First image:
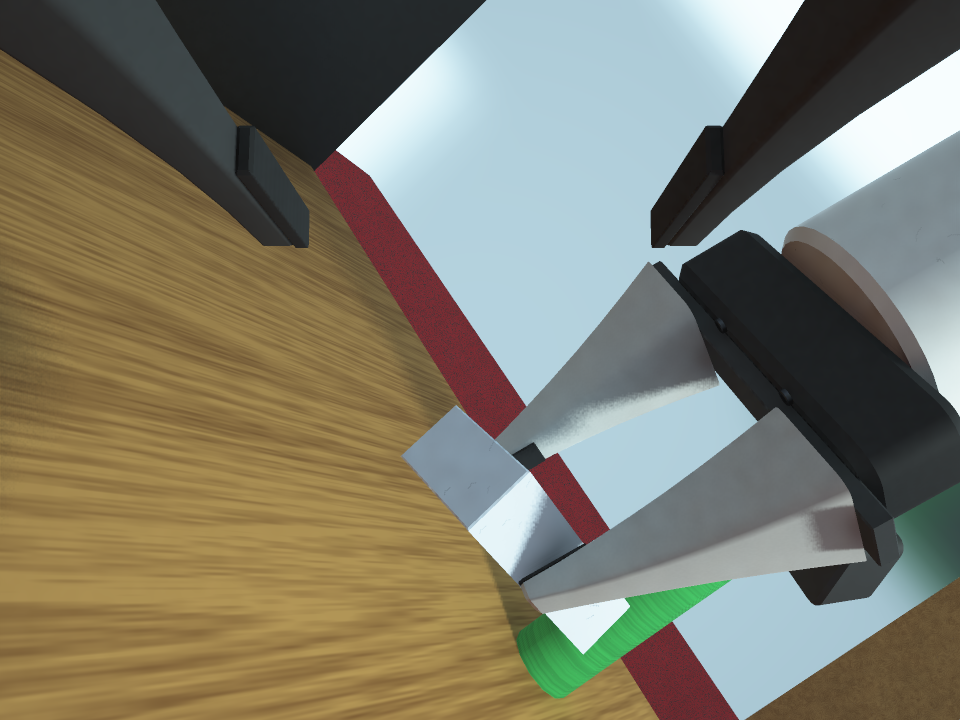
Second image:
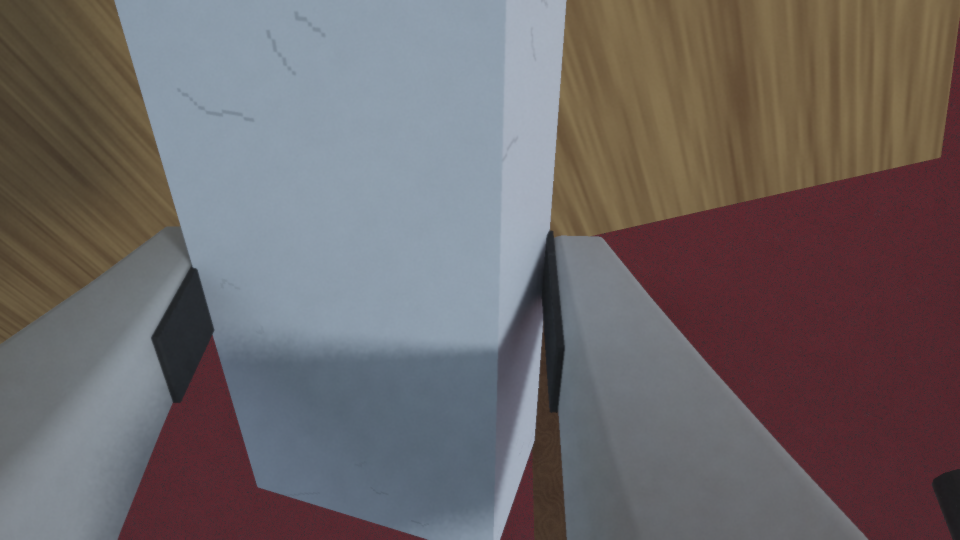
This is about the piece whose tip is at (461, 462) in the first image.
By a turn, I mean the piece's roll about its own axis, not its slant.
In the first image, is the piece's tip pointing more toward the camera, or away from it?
toward
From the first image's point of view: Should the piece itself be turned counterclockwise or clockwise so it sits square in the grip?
clockwise
